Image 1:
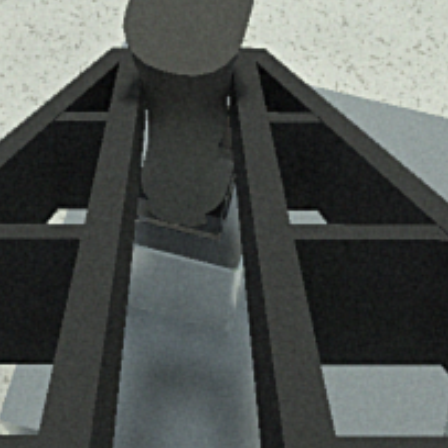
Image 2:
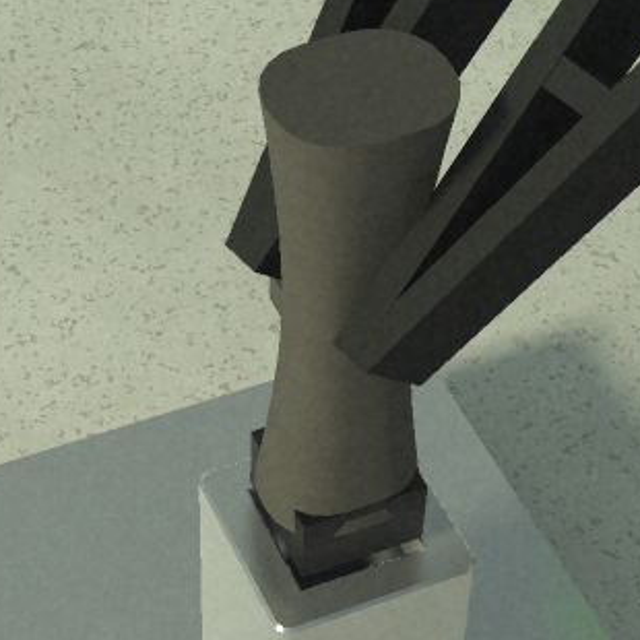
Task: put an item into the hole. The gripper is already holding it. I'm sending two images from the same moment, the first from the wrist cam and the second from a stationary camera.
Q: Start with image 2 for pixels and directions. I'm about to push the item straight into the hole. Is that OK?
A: Yes. It's lined up and straight, so push it straight in.
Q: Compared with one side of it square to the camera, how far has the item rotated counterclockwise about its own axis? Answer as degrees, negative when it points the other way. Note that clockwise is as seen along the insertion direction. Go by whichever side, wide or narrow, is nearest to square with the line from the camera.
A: 27
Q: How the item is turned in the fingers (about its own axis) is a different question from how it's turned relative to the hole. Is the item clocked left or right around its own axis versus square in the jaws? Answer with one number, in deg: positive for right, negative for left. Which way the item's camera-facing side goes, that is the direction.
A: -15
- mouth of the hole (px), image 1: (187, 189)
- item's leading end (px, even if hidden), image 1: (188, 186)
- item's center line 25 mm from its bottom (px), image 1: (188, 120)
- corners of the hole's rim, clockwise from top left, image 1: (156, 139), (240, 160), (218, 240), (133, 218)
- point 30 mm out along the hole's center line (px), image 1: (187, 108)
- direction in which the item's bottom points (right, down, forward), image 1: [0.00, 0.43, 0.90]
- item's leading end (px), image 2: (335, 512)
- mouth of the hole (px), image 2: (335, 518)
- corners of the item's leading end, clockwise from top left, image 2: (254, 486), (364, 451), (417, 538), (303, 577)
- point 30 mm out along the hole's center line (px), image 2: (348, 312)
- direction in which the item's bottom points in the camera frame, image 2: [-0.01, 0.67, 0.75]
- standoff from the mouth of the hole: 1 mm
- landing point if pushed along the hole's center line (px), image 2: (334, 517)
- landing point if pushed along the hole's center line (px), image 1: (188, 188)
